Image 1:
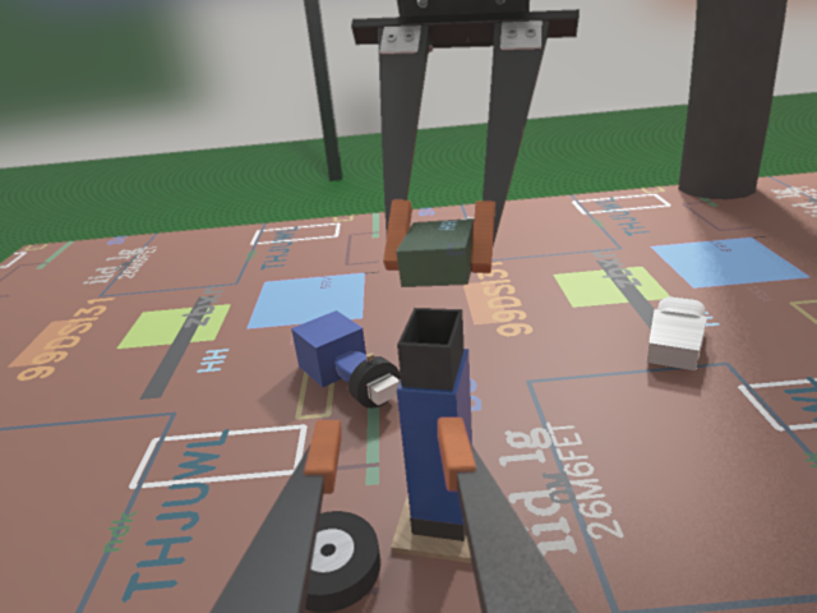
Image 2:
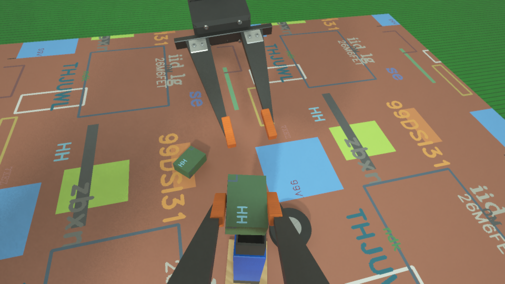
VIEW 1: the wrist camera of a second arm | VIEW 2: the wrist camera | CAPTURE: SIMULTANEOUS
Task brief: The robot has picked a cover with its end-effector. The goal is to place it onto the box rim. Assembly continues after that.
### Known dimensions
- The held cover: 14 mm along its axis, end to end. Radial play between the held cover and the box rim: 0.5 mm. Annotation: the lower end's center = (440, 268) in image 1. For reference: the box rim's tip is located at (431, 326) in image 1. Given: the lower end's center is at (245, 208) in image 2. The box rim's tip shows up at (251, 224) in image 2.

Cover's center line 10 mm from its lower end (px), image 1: (438, 243)
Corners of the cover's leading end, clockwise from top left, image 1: (417, 254), (476, 251), (468, 285), (401, 287)
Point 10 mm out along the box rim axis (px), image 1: (429, 304)
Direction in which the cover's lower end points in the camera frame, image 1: [0.13, 0.90, 0.41]
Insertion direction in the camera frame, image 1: [0.08, 0.88, 0.47]
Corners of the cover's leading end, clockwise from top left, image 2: (227, 184), (263, 185), (264, 235), (224, 234)
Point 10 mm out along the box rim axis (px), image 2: (252, 218)
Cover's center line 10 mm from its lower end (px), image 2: (246, 202)
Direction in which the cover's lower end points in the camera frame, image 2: [-0.10, 0.58, 0.81]
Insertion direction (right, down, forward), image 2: [-0.05, 0.63, 0.78]
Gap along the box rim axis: 25.1 mm
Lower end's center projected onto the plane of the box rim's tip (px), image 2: (244, 224)
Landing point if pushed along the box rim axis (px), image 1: (444, 326)

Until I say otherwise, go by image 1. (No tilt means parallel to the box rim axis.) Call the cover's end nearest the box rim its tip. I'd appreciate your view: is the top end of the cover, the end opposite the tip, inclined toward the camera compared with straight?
No

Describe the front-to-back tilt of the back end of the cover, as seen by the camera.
Leaning away from the camera

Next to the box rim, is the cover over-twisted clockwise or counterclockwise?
counterclockwise

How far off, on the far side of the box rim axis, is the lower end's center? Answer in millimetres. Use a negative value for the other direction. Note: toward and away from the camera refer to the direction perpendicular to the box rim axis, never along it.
-1.0

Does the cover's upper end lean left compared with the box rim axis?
Yes

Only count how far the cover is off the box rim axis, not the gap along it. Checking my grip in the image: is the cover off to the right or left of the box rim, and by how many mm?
Right, 5.2 mm
